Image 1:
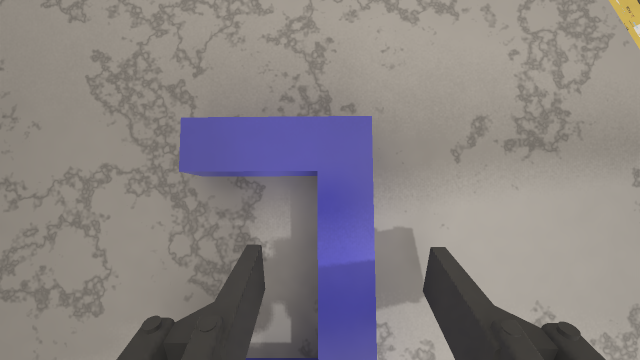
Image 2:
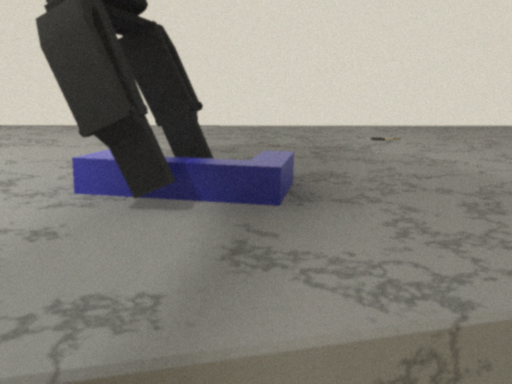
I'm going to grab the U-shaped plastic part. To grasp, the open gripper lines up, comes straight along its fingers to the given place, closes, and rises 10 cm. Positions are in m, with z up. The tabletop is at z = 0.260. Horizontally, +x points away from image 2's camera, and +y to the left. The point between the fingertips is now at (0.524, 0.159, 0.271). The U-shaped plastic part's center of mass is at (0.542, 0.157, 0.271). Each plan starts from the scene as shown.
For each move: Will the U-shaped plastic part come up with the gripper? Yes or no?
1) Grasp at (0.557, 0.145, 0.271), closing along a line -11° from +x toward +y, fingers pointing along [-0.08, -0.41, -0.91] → No
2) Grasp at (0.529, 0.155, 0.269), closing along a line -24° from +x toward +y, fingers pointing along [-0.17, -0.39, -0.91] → Yes
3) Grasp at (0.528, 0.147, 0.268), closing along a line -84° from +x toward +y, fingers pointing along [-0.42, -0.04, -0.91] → No
